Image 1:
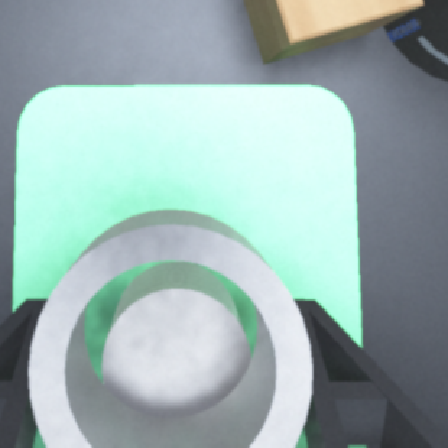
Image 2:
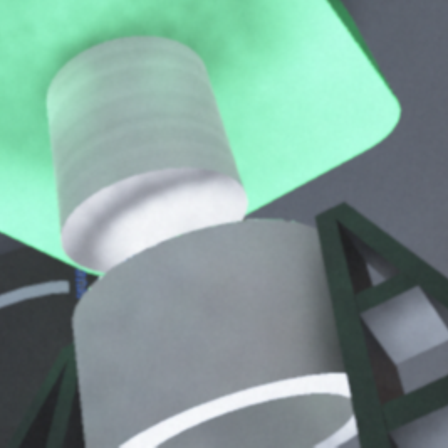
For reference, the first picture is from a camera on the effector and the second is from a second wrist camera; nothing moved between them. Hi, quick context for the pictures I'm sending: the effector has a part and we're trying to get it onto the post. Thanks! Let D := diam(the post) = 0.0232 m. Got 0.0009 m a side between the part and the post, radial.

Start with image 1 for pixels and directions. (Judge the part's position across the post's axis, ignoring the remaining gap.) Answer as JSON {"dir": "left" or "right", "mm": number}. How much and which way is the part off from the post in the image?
{"dir": "left", "mm": 1}
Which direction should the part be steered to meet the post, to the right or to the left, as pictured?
It should be steered to the right.
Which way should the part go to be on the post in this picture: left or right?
right
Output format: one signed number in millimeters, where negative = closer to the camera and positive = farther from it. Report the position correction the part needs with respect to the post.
8
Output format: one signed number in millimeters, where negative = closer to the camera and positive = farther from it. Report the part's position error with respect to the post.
-8
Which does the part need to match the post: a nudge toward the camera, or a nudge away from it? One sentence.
It needs a nudge away from the camera.
